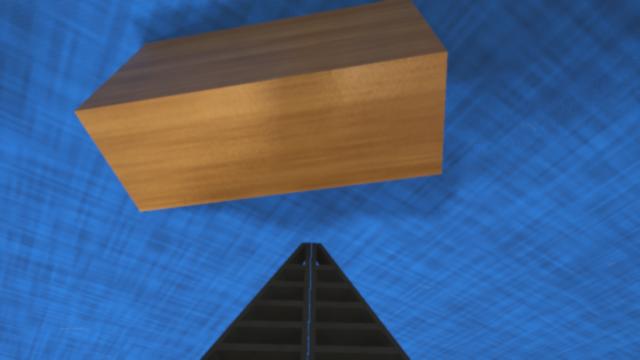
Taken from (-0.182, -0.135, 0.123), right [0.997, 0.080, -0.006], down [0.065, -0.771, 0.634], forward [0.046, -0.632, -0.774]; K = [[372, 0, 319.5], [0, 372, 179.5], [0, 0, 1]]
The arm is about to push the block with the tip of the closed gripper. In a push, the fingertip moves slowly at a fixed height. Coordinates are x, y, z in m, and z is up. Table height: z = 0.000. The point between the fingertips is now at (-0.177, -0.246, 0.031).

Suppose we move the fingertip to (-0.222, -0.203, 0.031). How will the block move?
It slides, and turns clockwise by about 20° (seen from above).

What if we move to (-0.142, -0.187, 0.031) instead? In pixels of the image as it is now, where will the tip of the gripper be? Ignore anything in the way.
(448, 125)

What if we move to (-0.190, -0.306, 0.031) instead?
(277, 330)
